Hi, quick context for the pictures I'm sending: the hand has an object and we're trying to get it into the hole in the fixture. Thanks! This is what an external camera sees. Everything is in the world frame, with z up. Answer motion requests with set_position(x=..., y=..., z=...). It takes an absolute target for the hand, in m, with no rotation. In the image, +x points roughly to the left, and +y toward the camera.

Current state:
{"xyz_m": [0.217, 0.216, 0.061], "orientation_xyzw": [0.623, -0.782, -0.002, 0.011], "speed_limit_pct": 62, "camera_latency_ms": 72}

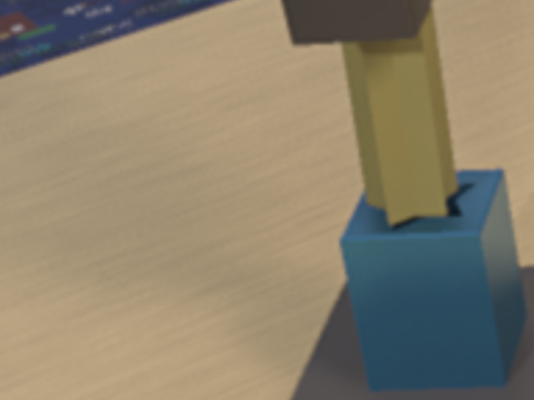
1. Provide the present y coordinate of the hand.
0.216 m
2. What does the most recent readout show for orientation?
[0.623, -0.782, -0.002, 0.011]
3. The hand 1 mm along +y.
set_position(x=0.217, y=0.217, z=0.061)
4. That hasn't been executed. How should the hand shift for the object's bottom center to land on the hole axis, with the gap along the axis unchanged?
set_position(x=0.216, y=0.215, z=0.061)
